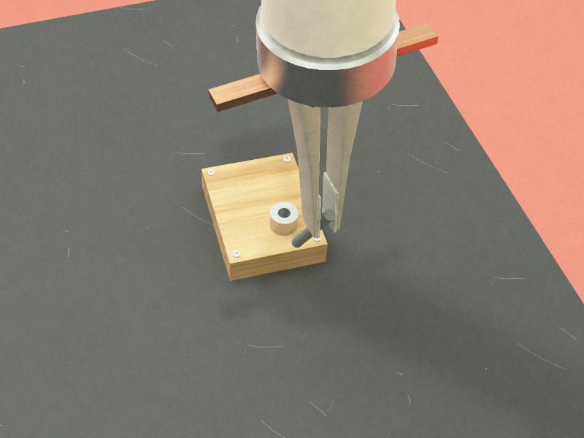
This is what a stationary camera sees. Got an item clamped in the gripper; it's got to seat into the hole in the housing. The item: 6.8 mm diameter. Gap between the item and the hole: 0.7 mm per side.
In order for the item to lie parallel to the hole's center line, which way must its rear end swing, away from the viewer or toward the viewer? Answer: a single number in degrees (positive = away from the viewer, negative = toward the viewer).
20
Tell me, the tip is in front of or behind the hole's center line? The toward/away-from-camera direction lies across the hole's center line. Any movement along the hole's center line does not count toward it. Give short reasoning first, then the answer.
Tip at [296, 242], hole at [284, 212]
Gap along the axis ≈ 5.2 mm
Pushed straight in, it lands at [296, 247]
Its miss has a component of 33.5 px toward the viewer
Scale that way ≈ 1.25 px/mm
Offset = 33.5 / 1.25 = 26.8 mm
So: in front
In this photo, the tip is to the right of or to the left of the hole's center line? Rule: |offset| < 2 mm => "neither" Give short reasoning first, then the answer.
Tip at [296, 242], hole at [284, 212]
Gap along the axis ≈ 5.2 mm
Pushed straight in, it lands at [296, 247]
Its miss has a component of 14.5 px to the right
Scale that way ≈ 1.6 px/mm
Offset = 14.5 / 1.6 = 9.1 mm
So: right
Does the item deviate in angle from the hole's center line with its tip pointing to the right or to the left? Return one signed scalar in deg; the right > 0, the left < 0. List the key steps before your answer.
Tip at [296, 242]
50 mm back along its center line: [325, 218]
If it were straight, that would be at [301, 189]
The difference has a component of 26.2 px to the right
At about 1.76 px/mm, that's 26.2 / 1.76 = 14.9 mm
Its rear end leans asin(14.9 / 50) = 17° that way, so its tip points to the left
So: -17
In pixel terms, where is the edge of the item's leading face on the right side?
[301, 243]
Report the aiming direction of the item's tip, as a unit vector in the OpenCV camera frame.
[-0.32, 0.30, 0.90]
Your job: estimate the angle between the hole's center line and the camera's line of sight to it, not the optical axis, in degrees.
39
